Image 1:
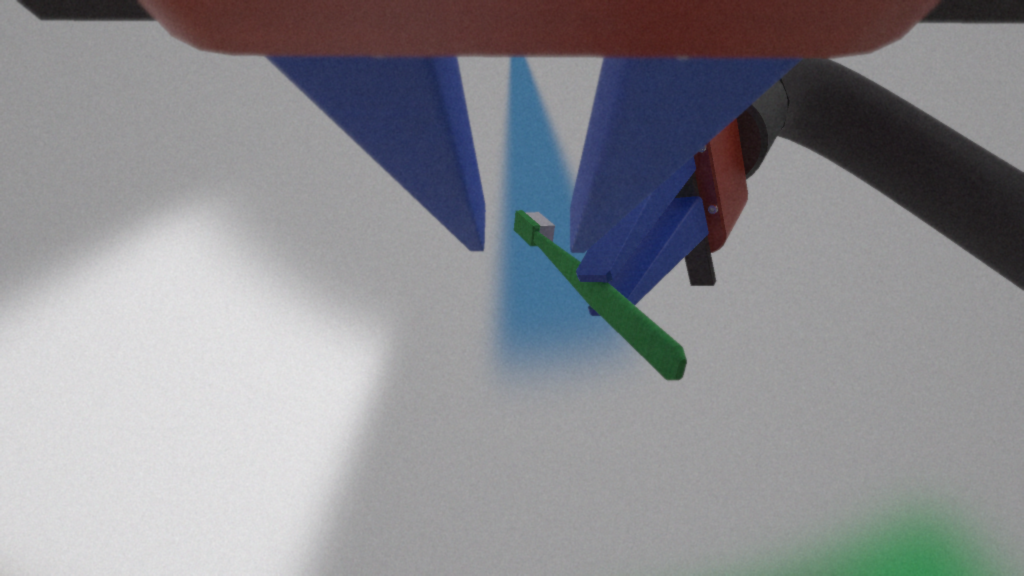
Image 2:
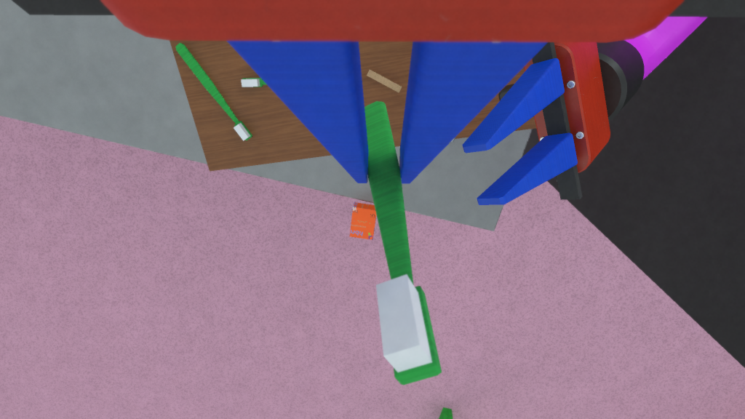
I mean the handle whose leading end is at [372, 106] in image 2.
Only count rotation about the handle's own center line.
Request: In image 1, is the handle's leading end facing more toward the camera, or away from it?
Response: Toward
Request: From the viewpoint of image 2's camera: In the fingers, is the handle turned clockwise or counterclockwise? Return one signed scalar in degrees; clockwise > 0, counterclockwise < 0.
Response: -24
